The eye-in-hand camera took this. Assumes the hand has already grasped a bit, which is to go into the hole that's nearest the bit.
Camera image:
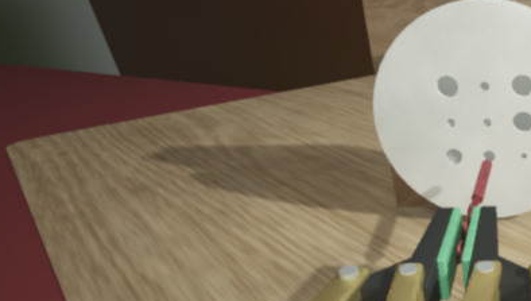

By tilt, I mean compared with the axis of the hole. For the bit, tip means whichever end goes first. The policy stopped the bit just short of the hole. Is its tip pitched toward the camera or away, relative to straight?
Its tip is pitched toward the camera.

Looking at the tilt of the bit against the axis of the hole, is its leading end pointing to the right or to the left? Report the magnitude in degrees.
Right, 1 degree
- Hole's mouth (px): (489, 156)
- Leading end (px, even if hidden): (487, 163)
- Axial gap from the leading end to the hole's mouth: 9.3 mm
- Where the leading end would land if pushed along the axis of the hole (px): (489, 155)
